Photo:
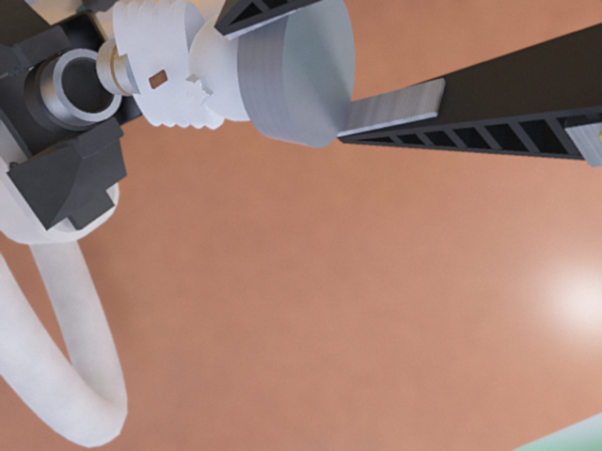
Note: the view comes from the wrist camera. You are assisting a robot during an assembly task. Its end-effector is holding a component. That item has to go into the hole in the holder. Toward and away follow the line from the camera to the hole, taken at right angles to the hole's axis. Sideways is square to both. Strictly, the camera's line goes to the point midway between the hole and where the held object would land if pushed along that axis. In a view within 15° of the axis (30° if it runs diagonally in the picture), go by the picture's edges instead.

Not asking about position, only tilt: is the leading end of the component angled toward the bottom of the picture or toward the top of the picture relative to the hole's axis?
up

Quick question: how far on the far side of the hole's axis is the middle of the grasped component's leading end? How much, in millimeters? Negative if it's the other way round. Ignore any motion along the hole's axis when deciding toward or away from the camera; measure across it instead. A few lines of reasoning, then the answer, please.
Leading end at (116, 67), hole at (88, 85)
Gap along the axis ≈ 23.0 mm
Pushed straight in, it lands at (84, 81)
Its miss has a component of 1.6 px nearer to the camera
Scale that way ≈ 2.43 px/mm
Offset = 1.6 / 2.43 = 0.7 mm
Final answer: -0.7

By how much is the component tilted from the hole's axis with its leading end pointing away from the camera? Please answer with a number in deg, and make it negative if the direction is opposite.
-10

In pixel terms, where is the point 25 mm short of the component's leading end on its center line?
(174, 66)

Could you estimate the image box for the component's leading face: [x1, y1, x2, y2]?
[96, 39, 135, 94]

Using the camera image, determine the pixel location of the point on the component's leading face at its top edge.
(108, 40)

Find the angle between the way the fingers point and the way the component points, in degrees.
20°

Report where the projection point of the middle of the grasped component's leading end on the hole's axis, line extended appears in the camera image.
(120, 71)

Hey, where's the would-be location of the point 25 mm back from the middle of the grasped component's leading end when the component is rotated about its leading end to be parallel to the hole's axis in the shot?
(156, 48)

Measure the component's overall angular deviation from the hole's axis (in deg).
19°
